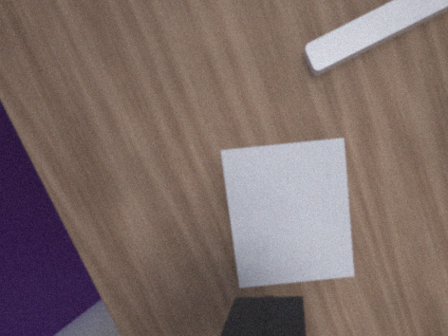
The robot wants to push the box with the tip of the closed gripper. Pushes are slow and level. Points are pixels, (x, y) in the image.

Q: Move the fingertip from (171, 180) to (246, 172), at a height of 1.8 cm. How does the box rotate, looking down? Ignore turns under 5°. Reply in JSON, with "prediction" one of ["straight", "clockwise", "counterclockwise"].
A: {"prediction": "clockwise"}
